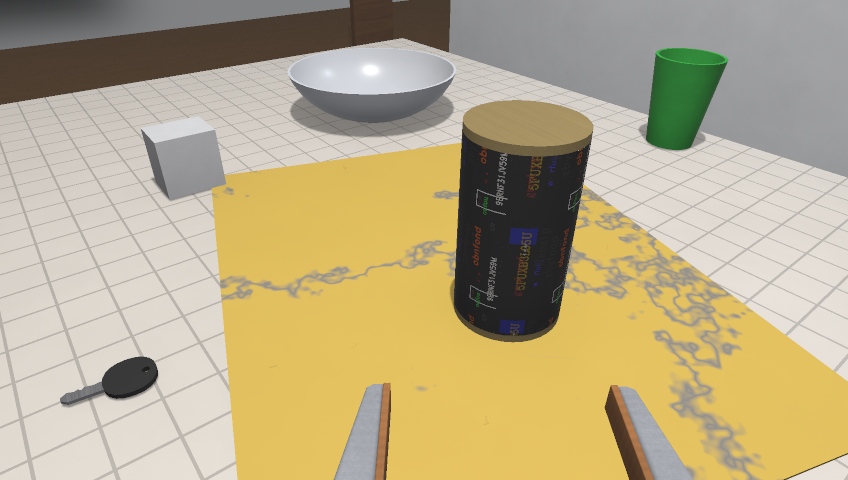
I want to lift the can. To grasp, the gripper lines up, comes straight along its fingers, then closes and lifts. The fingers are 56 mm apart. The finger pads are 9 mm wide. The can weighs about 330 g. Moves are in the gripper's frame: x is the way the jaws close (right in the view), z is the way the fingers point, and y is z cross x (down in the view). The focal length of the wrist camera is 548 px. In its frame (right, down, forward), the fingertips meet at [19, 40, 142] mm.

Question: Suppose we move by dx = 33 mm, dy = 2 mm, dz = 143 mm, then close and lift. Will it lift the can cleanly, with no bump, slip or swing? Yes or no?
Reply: No
